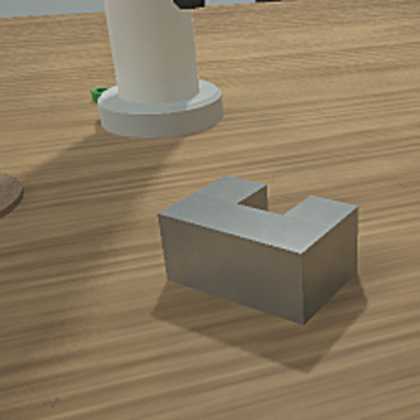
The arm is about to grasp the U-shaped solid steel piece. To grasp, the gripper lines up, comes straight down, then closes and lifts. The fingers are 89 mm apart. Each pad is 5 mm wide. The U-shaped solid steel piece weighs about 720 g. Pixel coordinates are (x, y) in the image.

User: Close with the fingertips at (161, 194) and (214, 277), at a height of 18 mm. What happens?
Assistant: It slips out as the fingers close.
